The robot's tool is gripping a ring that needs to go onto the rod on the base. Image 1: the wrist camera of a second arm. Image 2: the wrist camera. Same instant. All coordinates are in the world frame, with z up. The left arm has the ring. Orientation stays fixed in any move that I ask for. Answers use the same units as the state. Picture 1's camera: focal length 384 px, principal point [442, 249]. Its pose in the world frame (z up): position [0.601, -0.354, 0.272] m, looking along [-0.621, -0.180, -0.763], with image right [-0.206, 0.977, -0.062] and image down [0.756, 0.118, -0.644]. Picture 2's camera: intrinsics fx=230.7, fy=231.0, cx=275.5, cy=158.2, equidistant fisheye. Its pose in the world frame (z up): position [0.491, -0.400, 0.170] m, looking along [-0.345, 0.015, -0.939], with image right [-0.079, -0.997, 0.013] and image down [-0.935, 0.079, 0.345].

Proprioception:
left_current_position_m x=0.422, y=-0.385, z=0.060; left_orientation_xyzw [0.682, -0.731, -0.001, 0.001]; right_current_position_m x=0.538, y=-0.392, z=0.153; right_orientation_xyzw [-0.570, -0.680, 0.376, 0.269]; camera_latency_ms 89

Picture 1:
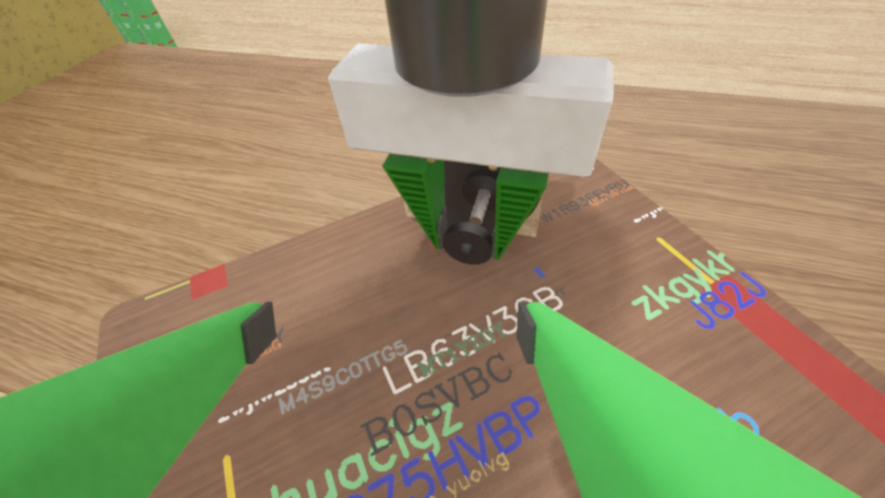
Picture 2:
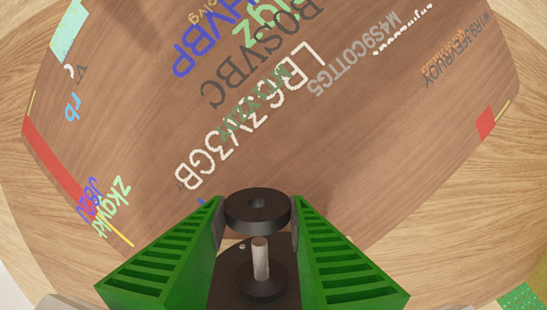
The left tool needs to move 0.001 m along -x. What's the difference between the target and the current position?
x=-0.001, y=0.000, z=0.000

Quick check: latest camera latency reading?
89 ms

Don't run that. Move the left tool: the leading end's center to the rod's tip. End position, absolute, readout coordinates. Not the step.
x=0.404, y=-0.384, z=0.060
